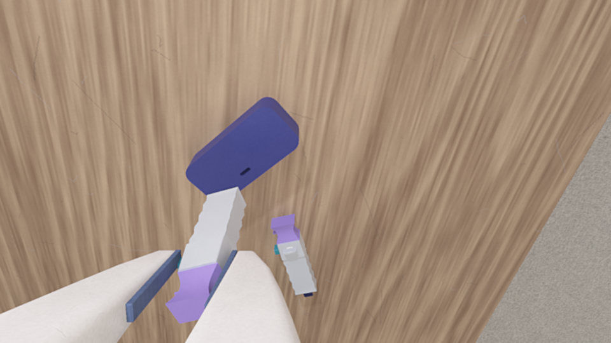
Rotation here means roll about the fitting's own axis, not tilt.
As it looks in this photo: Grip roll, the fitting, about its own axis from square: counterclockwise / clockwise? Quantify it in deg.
Counterclockwise, 18°

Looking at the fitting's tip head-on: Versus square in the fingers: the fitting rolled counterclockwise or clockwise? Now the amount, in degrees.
Clockwise, 18°

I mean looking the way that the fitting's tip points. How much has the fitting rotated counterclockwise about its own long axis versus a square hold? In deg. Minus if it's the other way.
18
